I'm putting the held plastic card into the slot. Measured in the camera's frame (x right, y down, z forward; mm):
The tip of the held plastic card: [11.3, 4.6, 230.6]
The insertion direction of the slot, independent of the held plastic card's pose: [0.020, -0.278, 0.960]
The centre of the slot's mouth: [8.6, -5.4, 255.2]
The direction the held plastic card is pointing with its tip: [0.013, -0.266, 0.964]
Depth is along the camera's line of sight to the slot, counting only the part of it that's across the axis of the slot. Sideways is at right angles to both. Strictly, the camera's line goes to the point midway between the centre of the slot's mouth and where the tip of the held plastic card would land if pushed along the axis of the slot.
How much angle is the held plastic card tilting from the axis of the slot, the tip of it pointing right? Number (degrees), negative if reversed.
0
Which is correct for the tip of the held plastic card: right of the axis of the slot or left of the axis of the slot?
Right
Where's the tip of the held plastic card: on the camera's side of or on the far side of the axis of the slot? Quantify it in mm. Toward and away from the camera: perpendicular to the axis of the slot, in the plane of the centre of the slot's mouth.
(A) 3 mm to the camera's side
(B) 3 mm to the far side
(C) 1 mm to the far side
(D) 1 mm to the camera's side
B
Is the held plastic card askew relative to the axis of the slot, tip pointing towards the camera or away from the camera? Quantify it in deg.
Away, 1°
